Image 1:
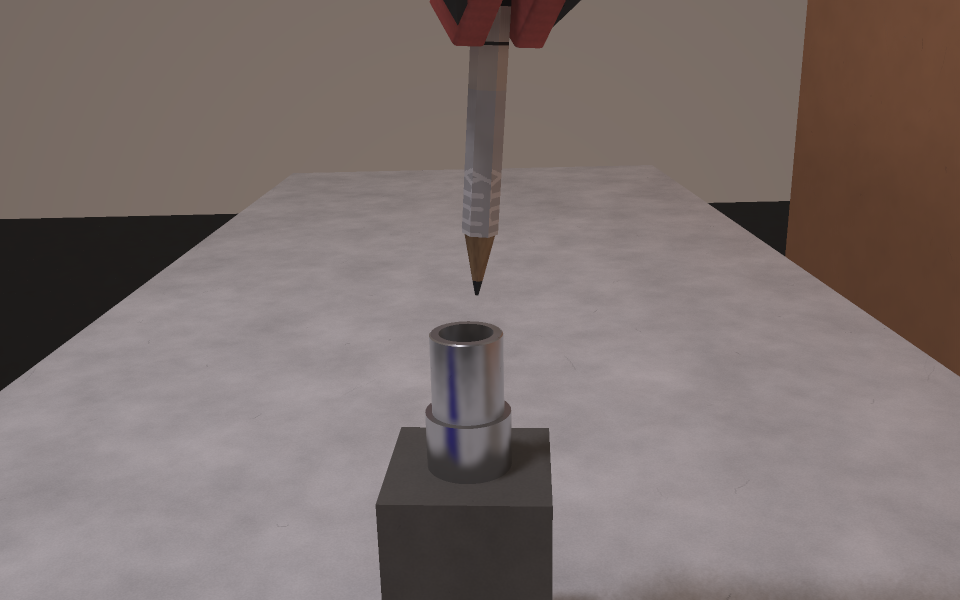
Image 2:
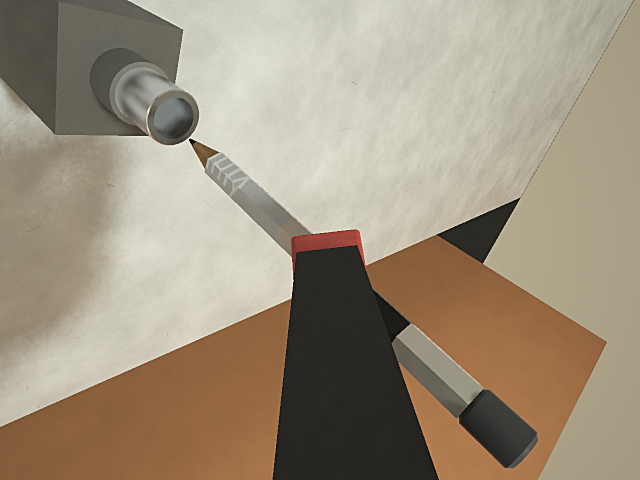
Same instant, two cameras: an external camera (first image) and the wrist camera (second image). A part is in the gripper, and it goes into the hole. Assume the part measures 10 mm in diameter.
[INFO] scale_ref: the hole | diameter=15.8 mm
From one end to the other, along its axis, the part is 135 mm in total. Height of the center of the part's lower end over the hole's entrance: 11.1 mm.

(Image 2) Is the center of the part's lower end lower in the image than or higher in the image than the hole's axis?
lower
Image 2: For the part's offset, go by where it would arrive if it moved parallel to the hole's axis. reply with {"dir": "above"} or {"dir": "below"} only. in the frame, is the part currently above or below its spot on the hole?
{"dir": "below"}
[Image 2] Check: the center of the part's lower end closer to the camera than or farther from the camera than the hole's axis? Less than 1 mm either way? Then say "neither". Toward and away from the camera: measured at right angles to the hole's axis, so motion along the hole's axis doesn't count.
farther
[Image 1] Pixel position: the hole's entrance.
(466, 332)
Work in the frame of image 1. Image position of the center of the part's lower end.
(476, 294)
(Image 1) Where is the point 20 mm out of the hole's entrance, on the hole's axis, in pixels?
(464, 264)
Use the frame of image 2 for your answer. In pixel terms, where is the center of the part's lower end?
(190, 139)
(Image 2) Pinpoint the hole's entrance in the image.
(174, 118)
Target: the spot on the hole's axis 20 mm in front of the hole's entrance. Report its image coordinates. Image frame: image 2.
(205, 141)
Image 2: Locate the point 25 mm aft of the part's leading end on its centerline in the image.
(228, 176)
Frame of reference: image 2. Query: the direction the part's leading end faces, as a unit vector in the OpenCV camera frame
[-0.65, -0.59, 0.48]
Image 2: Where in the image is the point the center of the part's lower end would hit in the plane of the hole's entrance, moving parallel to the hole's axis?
(173, 127)
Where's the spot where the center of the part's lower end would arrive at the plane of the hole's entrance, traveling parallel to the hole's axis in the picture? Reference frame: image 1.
(477, 332)
